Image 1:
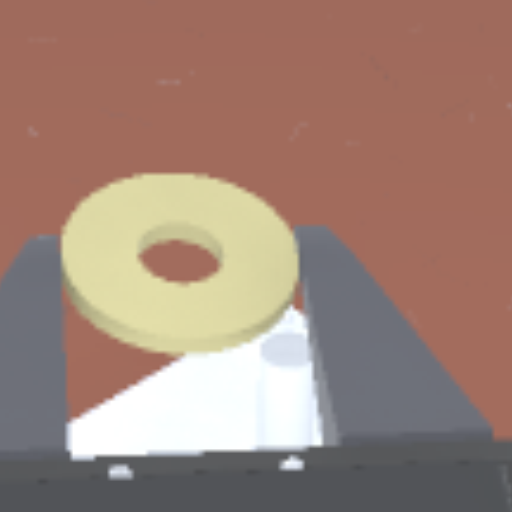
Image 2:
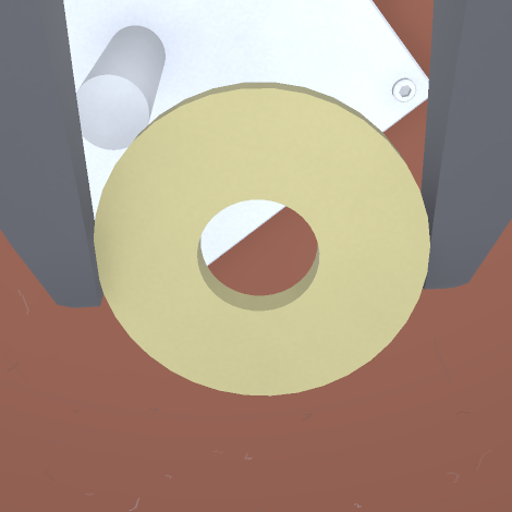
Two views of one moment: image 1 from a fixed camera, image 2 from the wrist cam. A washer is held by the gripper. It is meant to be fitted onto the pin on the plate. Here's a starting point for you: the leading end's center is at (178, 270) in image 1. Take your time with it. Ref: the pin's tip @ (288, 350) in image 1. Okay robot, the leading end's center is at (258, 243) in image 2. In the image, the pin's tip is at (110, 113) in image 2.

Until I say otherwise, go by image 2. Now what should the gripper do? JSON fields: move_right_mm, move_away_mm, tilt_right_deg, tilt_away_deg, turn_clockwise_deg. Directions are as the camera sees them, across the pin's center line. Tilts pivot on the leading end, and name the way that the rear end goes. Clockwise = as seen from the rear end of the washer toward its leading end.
{"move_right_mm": -26.2, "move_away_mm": -18.0, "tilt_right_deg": 5, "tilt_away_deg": 4, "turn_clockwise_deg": 0}

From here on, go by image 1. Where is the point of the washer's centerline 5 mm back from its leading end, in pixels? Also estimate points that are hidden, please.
(180, 254)

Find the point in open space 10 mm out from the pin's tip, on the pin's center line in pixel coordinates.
(289, 315)

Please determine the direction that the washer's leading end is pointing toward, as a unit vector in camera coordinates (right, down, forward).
[-0.07, 0.76, 0.65]

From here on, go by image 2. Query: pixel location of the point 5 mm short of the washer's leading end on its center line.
(257, 256)

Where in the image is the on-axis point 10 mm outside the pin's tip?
(101, 133)

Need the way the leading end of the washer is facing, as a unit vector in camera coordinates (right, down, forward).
[0.09, -0.41, 0.91]

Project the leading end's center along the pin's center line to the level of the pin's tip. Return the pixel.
(256, 227)

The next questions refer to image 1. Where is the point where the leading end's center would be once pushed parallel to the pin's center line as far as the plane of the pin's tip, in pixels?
(178, 290)

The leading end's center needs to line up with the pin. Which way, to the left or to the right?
right

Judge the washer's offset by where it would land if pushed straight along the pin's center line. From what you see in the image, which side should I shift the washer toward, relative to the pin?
The right

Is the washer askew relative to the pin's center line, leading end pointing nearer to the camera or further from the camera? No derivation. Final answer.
further

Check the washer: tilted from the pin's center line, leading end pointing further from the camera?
yes
